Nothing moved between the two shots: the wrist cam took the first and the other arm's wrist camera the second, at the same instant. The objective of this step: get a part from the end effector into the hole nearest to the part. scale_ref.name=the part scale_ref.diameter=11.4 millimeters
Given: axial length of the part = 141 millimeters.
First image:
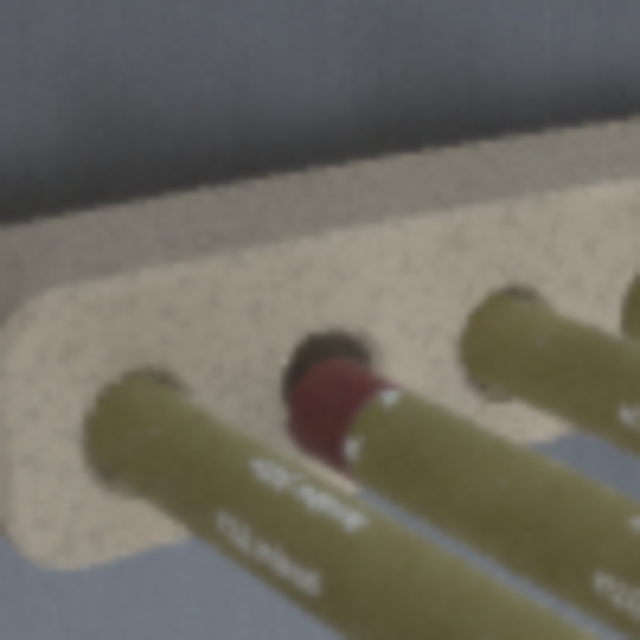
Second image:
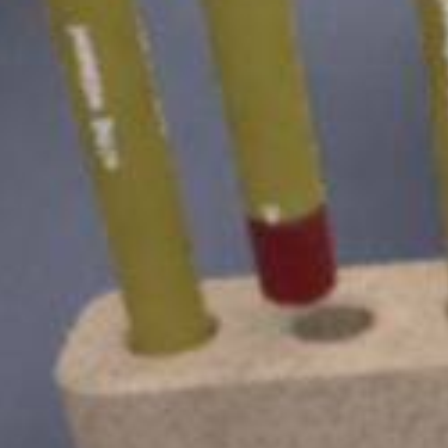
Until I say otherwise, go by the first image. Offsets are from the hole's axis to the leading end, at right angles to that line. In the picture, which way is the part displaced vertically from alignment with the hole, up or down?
Down
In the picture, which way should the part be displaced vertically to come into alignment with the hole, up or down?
Up
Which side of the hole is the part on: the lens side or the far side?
the lens side
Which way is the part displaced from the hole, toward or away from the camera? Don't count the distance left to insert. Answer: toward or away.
toward
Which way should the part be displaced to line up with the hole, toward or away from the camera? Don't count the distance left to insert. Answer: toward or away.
away
